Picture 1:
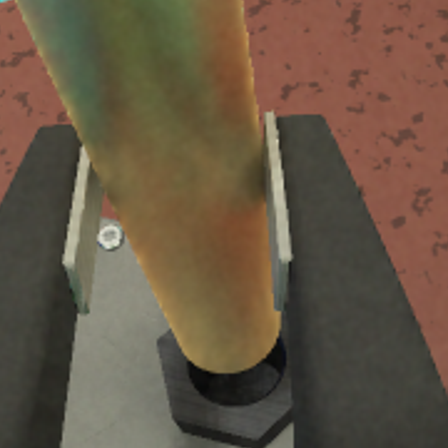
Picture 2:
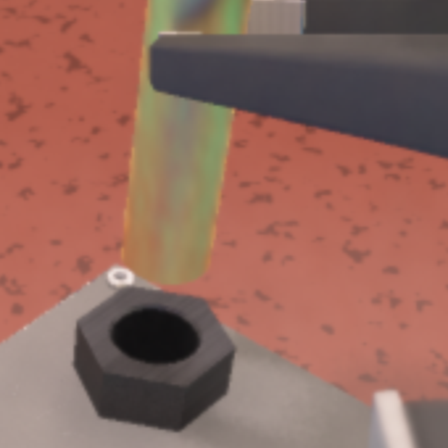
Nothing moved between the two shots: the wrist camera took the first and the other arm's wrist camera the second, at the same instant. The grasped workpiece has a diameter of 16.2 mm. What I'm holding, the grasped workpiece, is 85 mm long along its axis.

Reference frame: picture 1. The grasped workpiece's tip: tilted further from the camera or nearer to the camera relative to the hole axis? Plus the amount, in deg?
0°
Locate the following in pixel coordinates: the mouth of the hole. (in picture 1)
x=236, y=359
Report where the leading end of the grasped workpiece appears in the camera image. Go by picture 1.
x=227, y=324
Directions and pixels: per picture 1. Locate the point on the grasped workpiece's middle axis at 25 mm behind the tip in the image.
x=207, y=253
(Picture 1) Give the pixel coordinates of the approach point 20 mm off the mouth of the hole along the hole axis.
x=225, y=321
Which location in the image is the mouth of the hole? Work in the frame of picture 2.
x=155, y=333
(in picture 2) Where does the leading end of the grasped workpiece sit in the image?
x=165, y=256
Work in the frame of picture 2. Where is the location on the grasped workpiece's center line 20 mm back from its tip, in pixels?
x=177, y=167
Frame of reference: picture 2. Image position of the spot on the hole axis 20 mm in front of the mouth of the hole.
x=165, y=251
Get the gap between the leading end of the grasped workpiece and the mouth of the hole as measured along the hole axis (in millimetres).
19
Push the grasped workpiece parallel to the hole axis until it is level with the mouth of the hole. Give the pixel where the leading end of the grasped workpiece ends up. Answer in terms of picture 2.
x=155, y=333
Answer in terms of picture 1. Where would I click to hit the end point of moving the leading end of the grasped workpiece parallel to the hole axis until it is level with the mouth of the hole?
x=237, y=360
